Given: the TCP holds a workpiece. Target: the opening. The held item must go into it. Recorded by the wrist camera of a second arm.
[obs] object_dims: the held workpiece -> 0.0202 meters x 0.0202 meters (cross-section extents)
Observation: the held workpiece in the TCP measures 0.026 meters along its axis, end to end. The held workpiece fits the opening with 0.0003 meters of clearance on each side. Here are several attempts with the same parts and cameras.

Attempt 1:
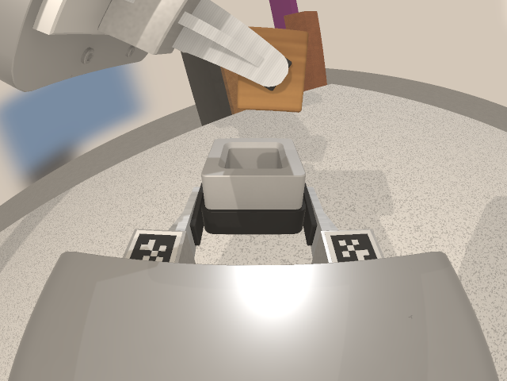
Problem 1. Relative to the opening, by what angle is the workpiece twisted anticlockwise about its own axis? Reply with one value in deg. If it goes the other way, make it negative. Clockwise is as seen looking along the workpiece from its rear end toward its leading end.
2
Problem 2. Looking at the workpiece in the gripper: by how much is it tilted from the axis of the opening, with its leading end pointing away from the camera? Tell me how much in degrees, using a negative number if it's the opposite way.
-1
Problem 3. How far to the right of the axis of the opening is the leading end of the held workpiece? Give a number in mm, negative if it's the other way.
4.8
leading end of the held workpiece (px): (267, 104)
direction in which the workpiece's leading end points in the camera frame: [-0.04, 0.86, 0.52]

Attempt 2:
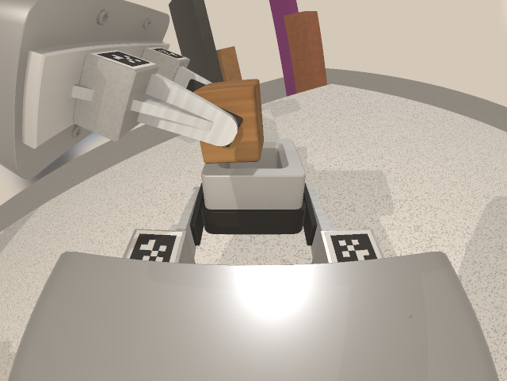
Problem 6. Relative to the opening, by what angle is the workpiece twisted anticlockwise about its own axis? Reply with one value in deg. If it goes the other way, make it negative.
-7
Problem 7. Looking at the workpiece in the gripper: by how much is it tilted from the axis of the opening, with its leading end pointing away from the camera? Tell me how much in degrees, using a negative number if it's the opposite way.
0
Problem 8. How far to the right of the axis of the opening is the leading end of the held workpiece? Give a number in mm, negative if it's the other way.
-6.7
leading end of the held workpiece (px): (235, 151)
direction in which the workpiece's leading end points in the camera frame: [0.09, 0.84, 0.54]

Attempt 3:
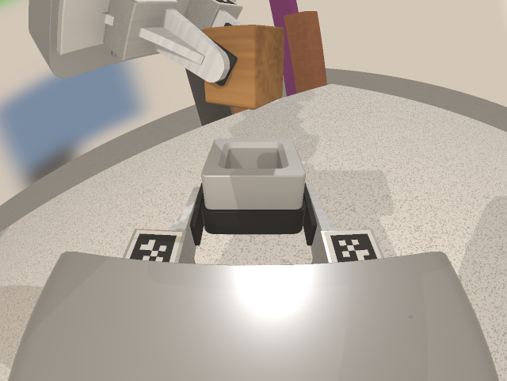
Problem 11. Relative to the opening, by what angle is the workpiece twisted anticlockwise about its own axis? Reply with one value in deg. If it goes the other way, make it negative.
-32
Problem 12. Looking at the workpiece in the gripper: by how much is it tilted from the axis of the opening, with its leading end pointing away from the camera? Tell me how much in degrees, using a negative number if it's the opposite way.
3
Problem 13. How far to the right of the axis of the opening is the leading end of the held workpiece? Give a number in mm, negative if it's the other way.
-3.0
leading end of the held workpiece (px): (245, 99)
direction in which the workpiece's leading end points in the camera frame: [0.00, 0.81, 0.59]

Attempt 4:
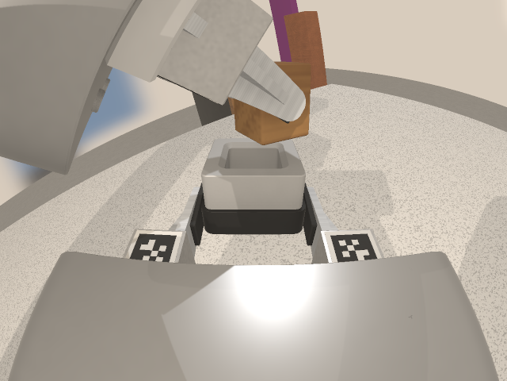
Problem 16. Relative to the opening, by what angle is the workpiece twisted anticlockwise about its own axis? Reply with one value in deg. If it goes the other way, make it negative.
30
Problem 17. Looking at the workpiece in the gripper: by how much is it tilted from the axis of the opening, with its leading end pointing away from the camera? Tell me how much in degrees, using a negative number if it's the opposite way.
-1
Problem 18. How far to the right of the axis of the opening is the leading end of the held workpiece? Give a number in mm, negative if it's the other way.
6.5
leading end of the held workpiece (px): (271, 132)
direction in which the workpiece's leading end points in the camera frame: [0.03, 0.85, 0.53]

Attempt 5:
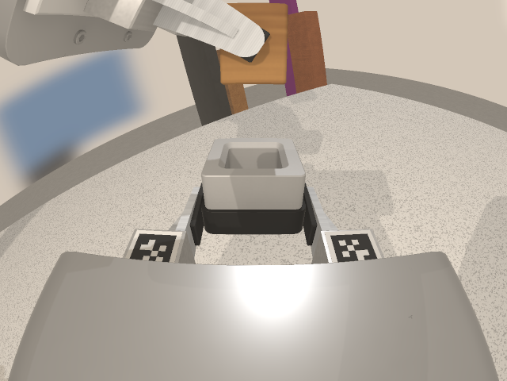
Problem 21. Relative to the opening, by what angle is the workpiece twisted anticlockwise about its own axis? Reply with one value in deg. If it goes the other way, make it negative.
0
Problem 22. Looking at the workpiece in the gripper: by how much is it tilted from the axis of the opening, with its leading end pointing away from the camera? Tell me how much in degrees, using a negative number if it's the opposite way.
0
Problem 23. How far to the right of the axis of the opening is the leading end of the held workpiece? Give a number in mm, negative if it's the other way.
0.0
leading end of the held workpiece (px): (253, 80)
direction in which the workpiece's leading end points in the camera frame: [0.00, 0.84, 0.54]
